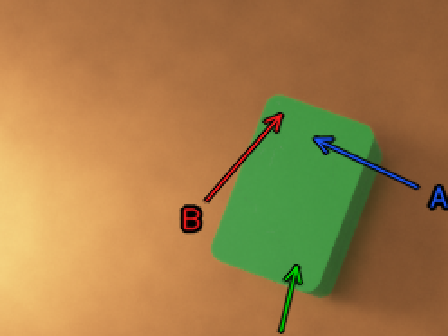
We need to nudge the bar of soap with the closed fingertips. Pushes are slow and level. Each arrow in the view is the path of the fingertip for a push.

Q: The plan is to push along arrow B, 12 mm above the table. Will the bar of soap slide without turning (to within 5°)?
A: No
